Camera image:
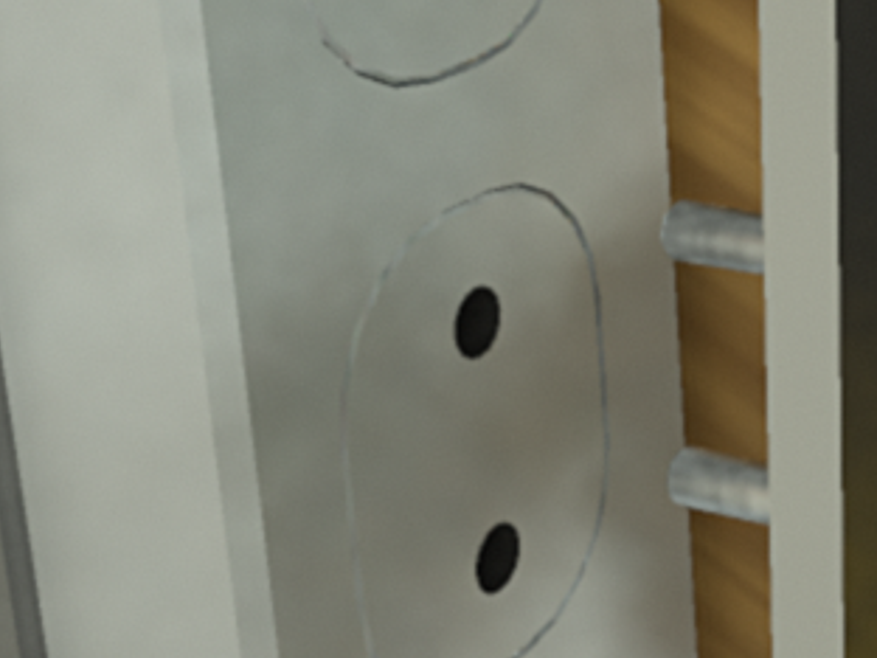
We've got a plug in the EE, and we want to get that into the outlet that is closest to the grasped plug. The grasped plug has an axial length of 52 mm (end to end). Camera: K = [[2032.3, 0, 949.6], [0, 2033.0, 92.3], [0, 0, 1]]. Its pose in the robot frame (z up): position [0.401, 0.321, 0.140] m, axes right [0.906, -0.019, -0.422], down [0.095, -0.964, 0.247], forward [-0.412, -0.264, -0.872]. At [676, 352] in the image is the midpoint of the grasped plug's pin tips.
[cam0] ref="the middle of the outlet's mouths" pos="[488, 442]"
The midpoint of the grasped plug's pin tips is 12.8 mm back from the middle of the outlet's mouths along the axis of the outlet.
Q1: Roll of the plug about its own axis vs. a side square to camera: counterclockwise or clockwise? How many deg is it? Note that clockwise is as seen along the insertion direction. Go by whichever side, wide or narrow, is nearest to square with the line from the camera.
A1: 24 degrees counterclockwise

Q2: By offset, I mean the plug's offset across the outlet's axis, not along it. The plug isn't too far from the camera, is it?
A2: Yes, it is.

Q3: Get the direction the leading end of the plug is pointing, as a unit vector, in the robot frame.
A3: [-1.00, 0.01, -0.03]

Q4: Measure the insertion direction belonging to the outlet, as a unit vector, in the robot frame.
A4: [-1.00, 0.00, 0.00]

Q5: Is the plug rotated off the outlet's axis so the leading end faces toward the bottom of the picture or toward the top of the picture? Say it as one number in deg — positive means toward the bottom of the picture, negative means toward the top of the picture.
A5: -1

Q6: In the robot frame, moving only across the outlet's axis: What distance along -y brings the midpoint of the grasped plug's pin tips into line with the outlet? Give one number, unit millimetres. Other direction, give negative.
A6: 6.7

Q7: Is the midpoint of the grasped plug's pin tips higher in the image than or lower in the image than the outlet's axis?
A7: Higher

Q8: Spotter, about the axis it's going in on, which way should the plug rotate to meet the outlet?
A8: Counterclockwise

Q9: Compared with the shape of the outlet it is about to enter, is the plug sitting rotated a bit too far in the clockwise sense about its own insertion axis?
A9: Yes

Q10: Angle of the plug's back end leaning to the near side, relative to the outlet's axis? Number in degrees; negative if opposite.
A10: 1

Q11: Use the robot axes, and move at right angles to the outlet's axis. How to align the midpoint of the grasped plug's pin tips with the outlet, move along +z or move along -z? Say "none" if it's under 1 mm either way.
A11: +z

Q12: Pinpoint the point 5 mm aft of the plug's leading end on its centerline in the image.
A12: [734, 364]

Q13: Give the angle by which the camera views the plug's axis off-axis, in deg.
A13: 58

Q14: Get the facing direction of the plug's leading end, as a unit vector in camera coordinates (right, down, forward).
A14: [-0.90, -0.11, 0.43]

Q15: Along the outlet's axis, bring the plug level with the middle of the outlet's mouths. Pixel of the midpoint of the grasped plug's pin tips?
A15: [533, 328]

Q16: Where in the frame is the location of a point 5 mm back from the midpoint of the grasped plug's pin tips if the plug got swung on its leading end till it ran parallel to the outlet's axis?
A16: [735, 363]
